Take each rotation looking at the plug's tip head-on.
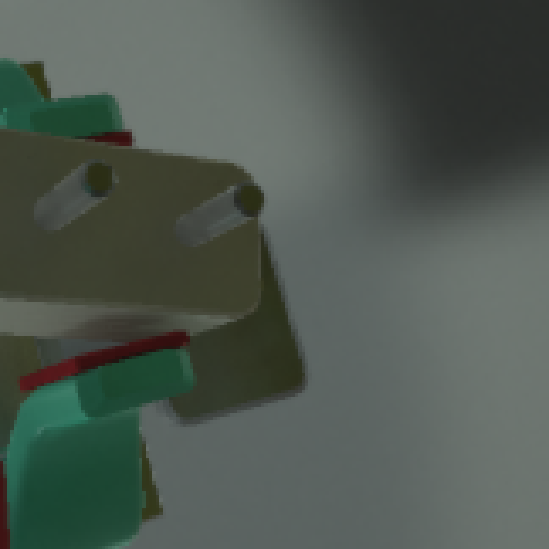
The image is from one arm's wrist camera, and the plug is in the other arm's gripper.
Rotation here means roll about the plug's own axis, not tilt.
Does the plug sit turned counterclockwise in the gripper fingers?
no
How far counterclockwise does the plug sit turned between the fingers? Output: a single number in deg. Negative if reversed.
-17
